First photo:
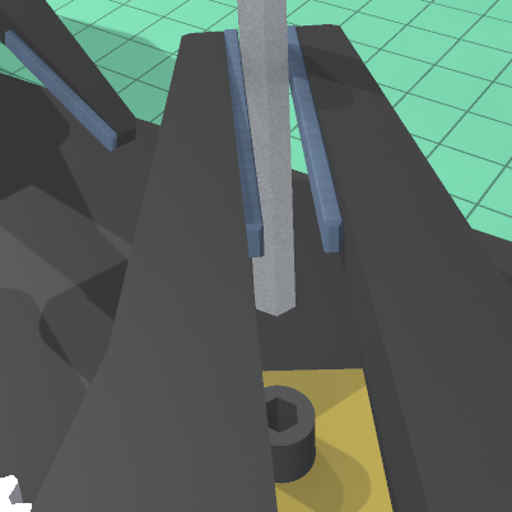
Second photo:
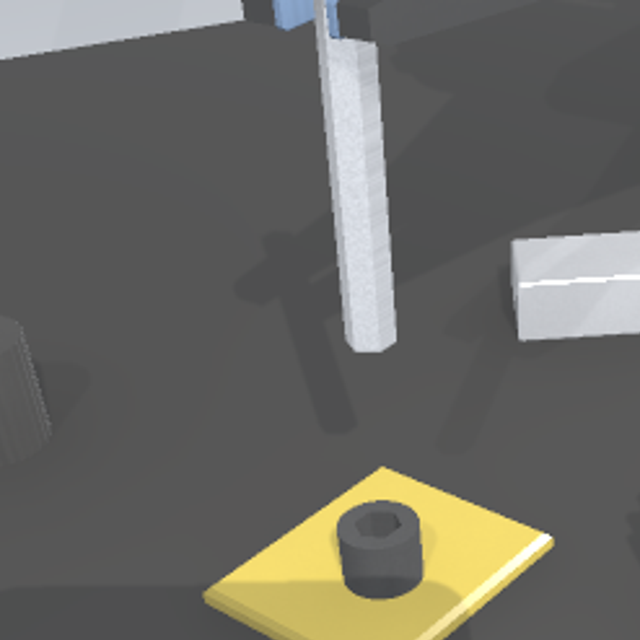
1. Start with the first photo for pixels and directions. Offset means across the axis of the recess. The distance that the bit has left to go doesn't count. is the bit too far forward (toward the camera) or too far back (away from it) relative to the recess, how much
too far forward, 3 mm
